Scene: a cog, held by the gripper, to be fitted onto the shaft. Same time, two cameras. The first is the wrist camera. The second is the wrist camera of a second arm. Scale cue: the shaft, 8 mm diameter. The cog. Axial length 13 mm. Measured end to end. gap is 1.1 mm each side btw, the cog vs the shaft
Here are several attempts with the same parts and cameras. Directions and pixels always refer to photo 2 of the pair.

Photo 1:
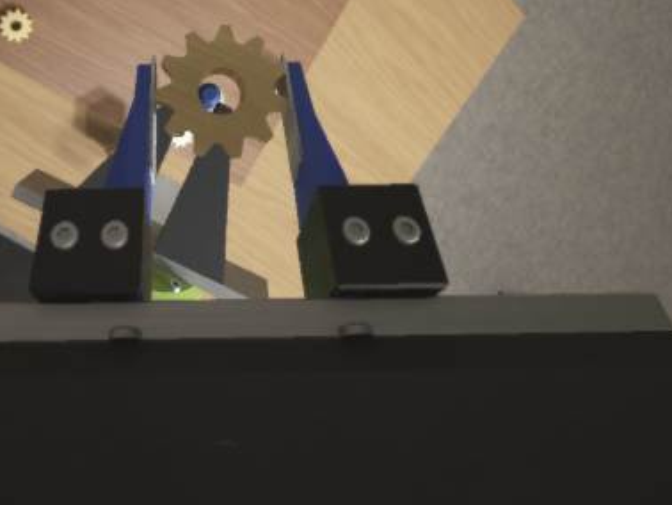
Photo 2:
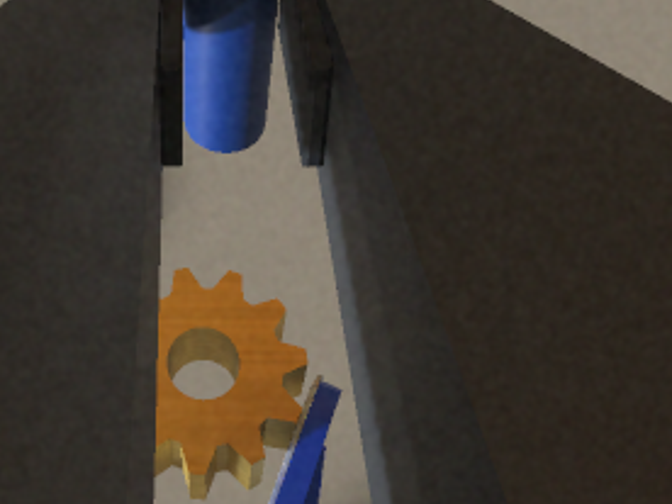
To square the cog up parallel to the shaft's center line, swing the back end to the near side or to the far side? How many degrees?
near side, 1°

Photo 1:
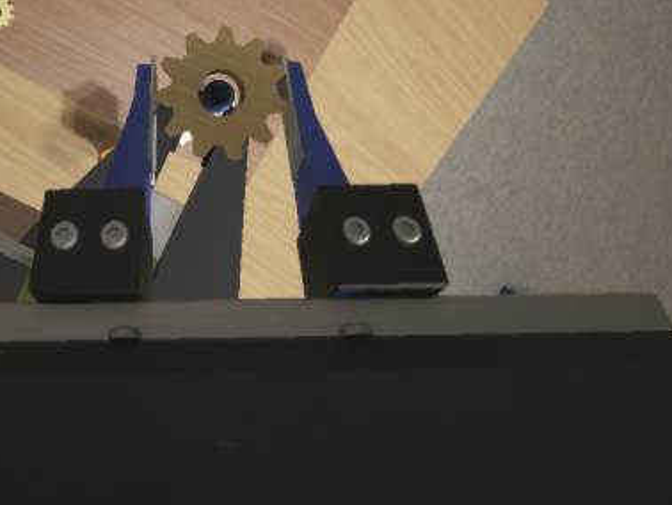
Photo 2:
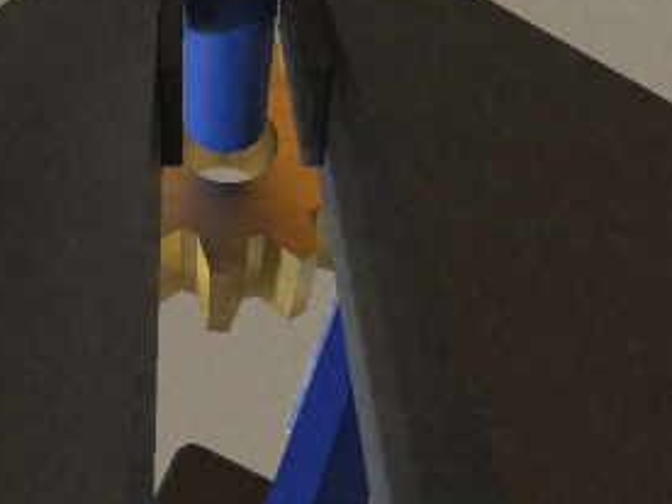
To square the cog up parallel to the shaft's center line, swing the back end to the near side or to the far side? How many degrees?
0°

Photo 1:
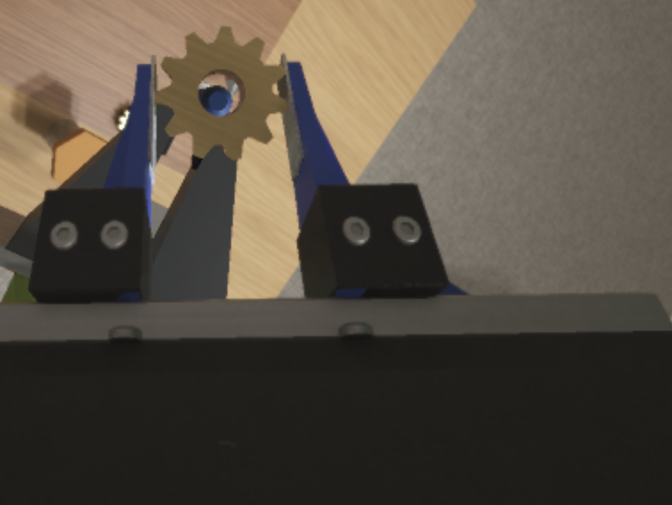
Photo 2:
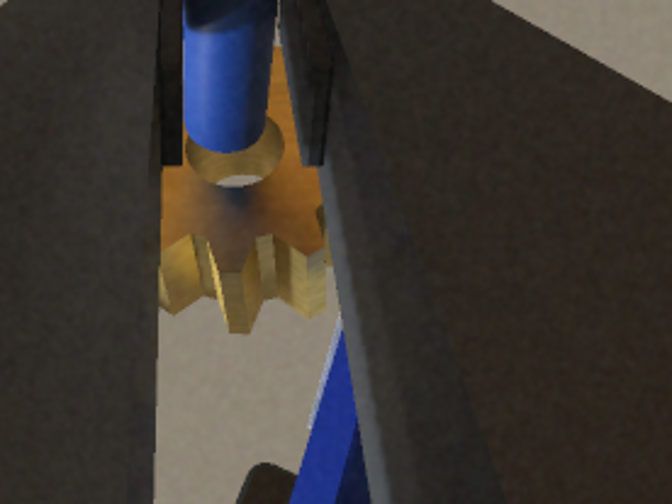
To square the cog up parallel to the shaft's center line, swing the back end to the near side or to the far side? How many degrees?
far side, 1°

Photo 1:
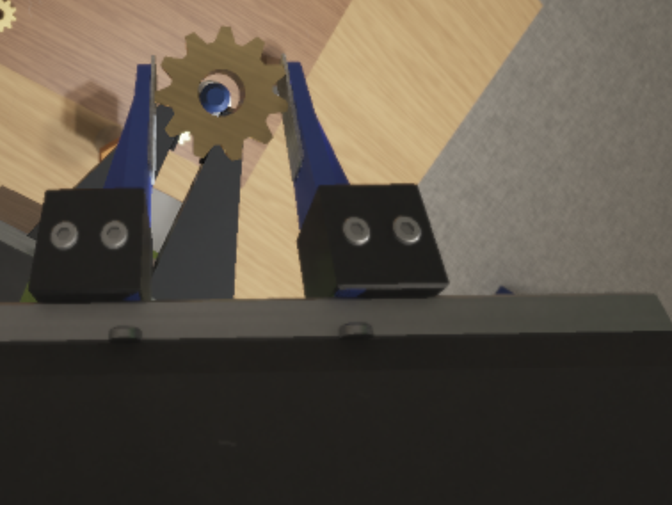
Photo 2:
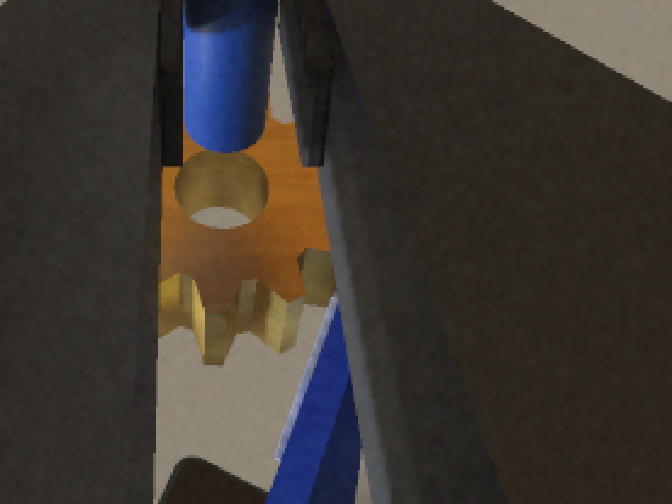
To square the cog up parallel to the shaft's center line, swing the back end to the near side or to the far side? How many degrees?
0°
